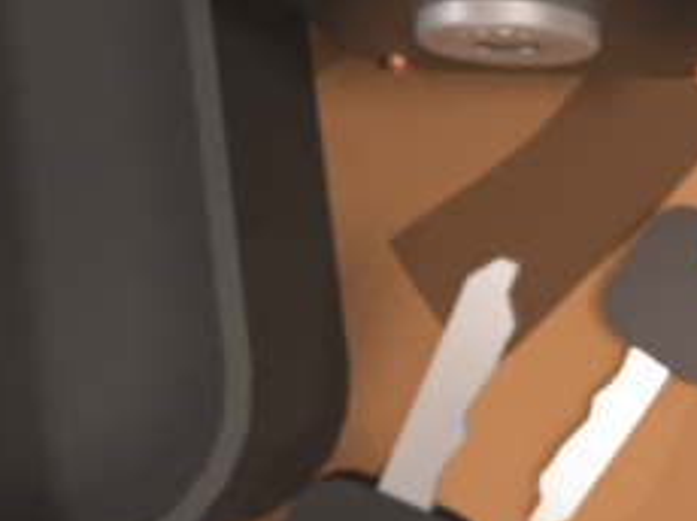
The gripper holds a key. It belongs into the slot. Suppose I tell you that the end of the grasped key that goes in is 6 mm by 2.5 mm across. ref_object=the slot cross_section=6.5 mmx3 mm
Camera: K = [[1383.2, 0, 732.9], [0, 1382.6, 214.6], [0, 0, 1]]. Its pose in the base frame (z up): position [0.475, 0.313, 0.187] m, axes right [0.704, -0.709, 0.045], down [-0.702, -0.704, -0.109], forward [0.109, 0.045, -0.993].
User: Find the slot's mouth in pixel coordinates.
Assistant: (508, 46)
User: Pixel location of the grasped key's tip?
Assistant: (511, 260)
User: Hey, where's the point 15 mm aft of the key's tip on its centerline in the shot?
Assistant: (451, 398)
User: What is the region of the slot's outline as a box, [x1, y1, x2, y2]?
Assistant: [473, 42, 542, 50]
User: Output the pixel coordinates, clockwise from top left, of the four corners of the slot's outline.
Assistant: (473, 42), (539, 44), (542, 50), (477, 48)
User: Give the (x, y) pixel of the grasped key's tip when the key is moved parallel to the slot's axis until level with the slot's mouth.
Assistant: (519, 45)
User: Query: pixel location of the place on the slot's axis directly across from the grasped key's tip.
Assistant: (499, 260)
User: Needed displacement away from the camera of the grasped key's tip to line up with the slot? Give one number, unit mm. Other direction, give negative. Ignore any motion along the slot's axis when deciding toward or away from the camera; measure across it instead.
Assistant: 0.7
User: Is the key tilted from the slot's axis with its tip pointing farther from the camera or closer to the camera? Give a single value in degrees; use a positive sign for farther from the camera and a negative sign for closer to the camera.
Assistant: -15.3
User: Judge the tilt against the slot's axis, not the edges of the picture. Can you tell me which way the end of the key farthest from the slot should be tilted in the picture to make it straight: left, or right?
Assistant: Right
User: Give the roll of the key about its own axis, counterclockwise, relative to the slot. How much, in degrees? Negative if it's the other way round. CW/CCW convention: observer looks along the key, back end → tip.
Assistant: 1.6
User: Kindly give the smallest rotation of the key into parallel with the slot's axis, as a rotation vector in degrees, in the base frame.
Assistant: [-8, 9, 22]
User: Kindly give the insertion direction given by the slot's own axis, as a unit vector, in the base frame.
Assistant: [0.72, 0.69, 0.00]
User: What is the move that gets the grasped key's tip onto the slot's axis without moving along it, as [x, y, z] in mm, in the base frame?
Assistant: [-0.8, 0.9, -0.6]
